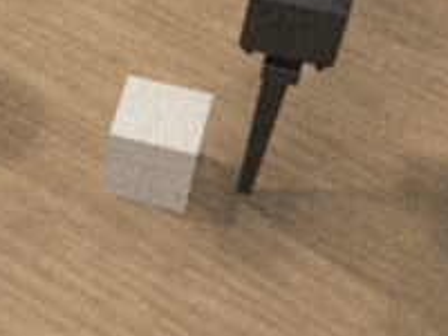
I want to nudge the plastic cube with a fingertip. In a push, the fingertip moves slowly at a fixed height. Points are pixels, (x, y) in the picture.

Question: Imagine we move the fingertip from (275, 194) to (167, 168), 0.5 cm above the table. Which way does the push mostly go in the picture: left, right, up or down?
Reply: left

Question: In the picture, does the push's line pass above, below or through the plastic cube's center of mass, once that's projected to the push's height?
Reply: Through it

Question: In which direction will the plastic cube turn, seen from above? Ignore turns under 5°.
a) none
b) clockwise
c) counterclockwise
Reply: a
